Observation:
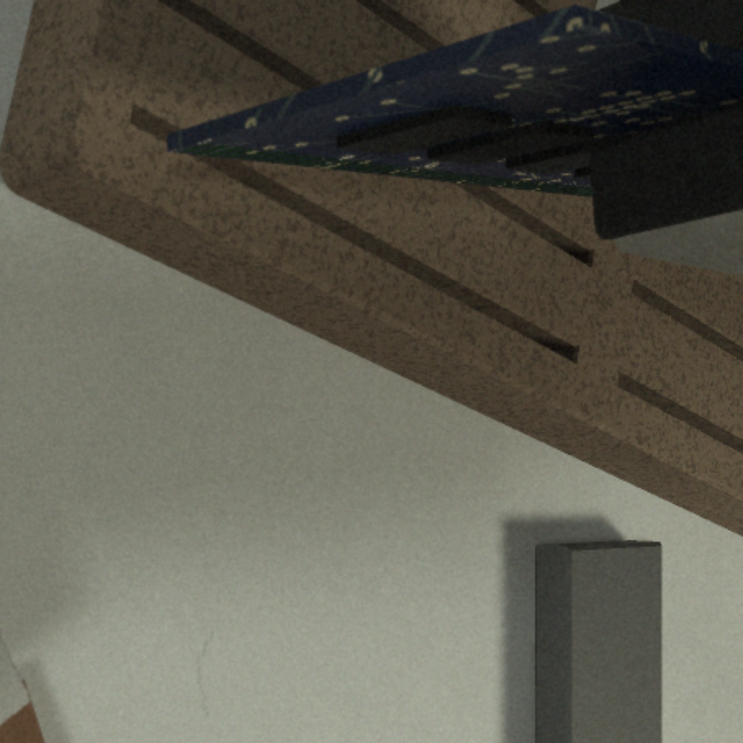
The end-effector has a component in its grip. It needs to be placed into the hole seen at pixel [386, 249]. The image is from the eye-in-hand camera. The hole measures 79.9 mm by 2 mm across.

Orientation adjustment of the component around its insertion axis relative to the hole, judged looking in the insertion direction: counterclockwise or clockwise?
clockwise
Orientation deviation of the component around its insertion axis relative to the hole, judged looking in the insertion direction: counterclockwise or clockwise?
counterclockwise
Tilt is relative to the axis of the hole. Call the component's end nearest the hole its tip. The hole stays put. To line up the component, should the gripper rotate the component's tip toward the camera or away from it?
Rotate the tip 4° away from the camera.
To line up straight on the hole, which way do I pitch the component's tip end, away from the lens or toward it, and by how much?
Away from the lens, 4°
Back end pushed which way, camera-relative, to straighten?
Toward the camera.
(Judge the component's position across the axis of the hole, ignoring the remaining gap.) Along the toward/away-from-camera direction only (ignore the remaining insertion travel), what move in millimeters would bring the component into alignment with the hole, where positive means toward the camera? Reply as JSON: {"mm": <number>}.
{"mm": -2.3}
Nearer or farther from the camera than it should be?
nearer
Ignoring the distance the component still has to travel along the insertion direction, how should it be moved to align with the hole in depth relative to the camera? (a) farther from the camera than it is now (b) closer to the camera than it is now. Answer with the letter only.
a
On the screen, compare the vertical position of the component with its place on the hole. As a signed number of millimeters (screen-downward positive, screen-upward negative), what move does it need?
+7.7 mm
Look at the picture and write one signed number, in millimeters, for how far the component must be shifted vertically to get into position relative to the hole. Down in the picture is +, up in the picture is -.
+7.7 mm
